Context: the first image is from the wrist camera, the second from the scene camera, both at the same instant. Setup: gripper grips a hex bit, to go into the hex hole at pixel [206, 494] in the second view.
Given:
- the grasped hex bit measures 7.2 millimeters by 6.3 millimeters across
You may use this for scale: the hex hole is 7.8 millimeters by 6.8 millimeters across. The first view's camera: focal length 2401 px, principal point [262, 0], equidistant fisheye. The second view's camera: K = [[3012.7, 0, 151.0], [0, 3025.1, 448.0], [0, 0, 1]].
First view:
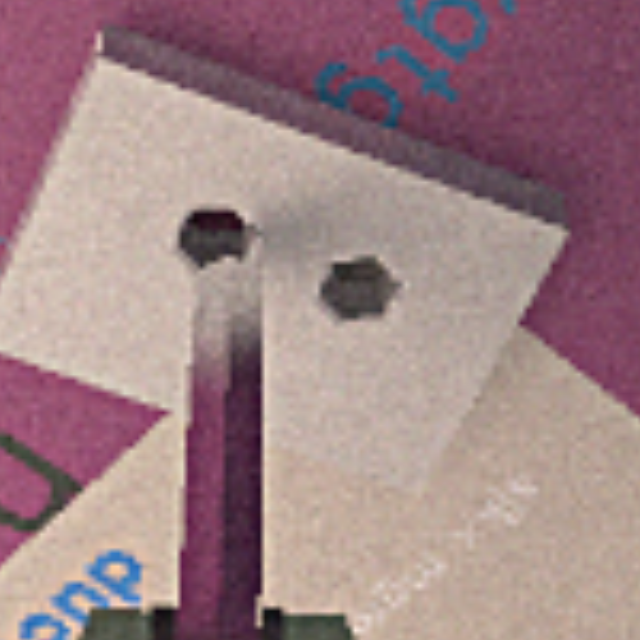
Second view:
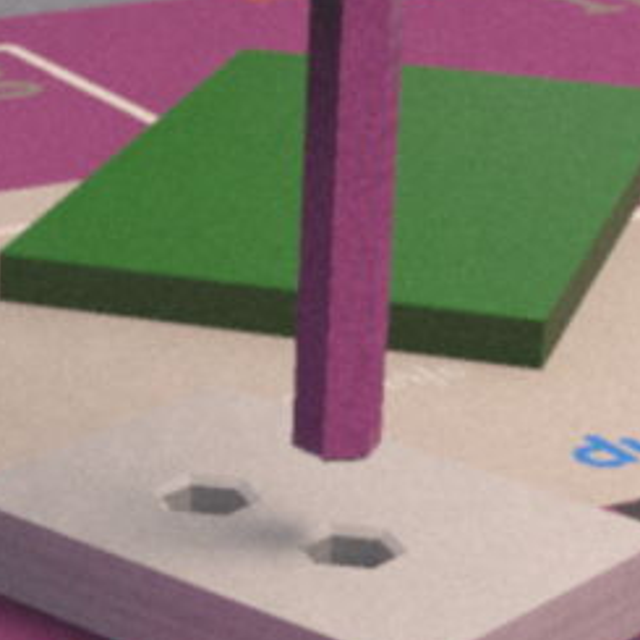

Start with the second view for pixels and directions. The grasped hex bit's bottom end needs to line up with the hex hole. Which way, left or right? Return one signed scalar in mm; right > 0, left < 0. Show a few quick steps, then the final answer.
Tip at [336, 448], hex hole at [206, 494]
Gap along the axis ≈ 8.2 mm
Pushed straight in, it lands at [331, 544]
Its miss has a component of 126.9 px right
Scale that way ≈ 12.35 px/mm
Offset = 126.9 / 12.35 = 10.3 mm
Final answer: -10.3

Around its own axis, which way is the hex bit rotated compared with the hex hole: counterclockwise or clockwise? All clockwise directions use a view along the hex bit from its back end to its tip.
Counterclockwise

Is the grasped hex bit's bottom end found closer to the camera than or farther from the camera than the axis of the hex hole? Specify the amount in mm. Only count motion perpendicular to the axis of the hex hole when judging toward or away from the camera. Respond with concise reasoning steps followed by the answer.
The second view: tip at [336, 448], hex hole at [206, 494]
The first view: tip at [229, 286], hex hole at [359, 293]
Let g be the gap along the axis, d the offset away from the second view's camera, and s the offset to the right in the second view
s ≈ 10.3 mm
In the second view it looks 3.9 mm out along the axis: 0.92 g + 0.39 d - 0.01 s = 3.9
In the first view it looks -1.3 mm out along the axis: 0.55 g + 0.82 d + 0.18 s = -1.3
Solving: g = 8.4 mm, d = -9.5 mm
Final answer: 9.5 mm closer
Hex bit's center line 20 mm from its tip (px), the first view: [225, 412]
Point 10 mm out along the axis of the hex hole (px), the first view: [362, 351]
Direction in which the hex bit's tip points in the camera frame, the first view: [0.01, -0.44, 0.90]
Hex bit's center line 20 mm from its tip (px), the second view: [347, 203]
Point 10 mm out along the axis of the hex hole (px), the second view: [209, 380]
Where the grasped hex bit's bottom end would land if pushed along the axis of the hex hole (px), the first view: [230, 239]
